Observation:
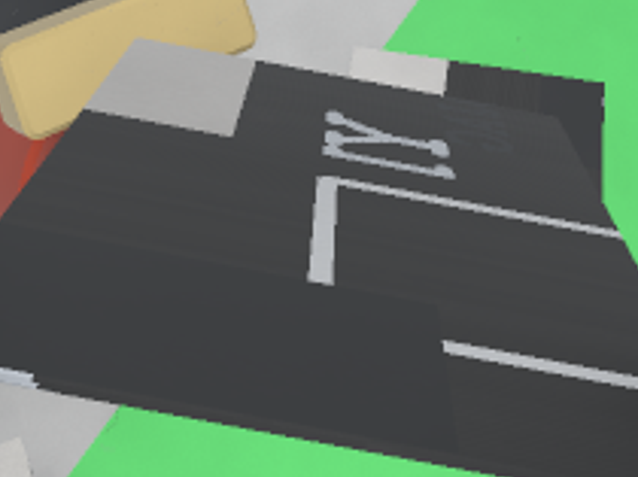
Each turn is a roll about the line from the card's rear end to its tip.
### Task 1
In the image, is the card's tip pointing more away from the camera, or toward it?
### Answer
Away

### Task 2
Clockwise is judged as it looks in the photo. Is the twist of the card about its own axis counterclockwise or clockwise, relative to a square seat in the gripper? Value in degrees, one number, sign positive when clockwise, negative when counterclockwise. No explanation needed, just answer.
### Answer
8.4
